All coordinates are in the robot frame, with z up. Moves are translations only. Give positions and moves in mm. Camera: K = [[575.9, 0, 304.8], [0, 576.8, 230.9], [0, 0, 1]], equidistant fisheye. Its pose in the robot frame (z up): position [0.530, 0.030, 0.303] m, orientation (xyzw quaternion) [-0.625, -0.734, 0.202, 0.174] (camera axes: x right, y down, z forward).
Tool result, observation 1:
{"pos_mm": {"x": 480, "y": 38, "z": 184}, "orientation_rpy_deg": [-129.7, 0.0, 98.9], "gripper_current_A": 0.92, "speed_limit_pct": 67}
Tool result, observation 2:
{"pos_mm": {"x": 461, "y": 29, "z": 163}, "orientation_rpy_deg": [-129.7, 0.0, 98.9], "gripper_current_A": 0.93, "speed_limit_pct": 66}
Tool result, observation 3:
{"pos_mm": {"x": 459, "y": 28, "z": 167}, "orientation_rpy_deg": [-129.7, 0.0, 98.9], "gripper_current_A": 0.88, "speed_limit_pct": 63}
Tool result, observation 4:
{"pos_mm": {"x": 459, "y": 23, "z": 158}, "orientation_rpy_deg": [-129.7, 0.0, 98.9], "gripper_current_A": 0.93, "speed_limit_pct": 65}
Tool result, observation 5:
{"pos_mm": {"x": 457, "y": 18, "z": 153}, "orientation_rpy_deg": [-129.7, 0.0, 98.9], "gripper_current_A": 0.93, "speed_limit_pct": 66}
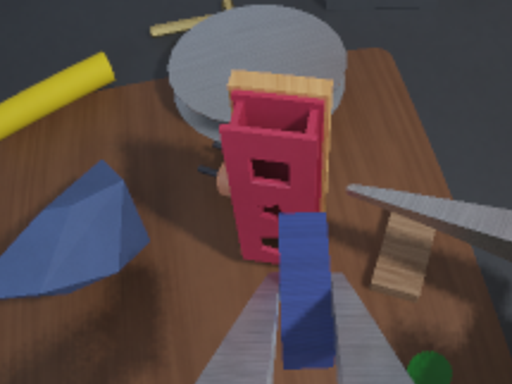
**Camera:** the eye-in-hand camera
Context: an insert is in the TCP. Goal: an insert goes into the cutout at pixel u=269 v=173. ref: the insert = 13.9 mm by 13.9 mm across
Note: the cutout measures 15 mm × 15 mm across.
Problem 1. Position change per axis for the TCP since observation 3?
{"x": -2, "y": -10, "z": -14}
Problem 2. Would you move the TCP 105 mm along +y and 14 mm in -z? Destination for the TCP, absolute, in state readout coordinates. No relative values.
{"x": 457, "y": 123, "z": 139}
